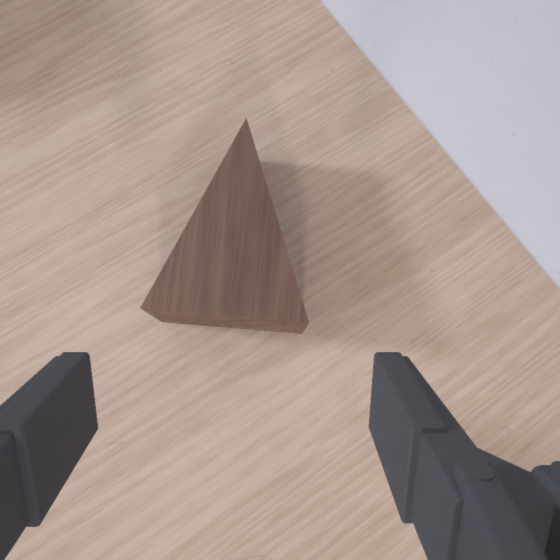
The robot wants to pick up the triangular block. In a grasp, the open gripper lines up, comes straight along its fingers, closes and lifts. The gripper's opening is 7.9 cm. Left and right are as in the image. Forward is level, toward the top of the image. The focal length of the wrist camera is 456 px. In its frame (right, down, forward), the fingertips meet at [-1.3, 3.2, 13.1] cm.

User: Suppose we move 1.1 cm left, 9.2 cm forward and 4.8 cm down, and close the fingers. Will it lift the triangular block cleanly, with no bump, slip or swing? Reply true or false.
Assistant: true

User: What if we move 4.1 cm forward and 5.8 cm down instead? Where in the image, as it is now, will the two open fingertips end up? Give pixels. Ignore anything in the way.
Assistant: [153, 292] and [337, 293]

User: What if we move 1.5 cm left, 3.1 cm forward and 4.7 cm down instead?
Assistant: [107, 310] and [303, 311]

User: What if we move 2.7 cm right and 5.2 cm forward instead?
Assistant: [197, 220] and [447, 222]

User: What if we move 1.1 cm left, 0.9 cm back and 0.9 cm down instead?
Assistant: [64, 422] and [328, 421]

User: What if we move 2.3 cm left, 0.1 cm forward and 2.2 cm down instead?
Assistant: [49, 387] and [288, 387]
